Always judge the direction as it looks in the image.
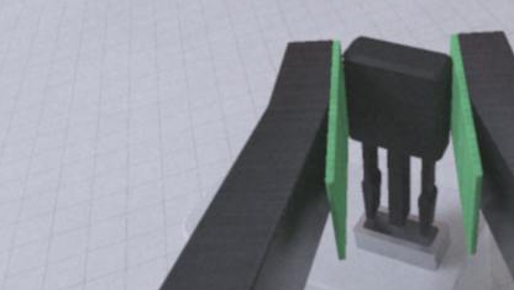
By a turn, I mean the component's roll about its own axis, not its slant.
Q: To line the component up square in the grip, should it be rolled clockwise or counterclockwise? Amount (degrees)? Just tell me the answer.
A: Counterclockwise, 24 deg
